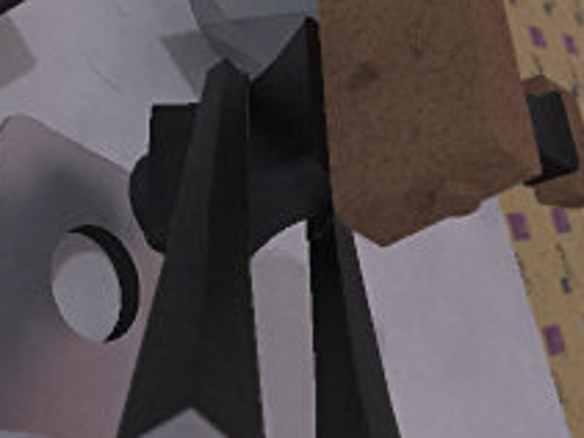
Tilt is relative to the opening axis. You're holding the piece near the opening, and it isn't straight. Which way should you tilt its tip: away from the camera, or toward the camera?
away
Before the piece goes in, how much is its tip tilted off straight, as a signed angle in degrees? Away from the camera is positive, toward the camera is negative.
-2°
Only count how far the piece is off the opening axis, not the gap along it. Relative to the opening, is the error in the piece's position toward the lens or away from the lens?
Away from the lens
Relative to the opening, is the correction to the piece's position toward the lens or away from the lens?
Toward the lens
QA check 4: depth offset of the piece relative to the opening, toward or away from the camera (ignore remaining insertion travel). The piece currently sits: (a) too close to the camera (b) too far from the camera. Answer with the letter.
b
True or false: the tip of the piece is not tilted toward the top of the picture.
True
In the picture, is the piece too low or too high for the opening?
It's too high in the picture.
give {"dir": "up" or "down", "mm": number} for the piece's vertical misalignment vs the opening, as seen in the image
{"dir": "up", "mm": 10}
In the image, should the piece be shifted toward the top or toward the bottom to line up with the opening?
Toward the bottom
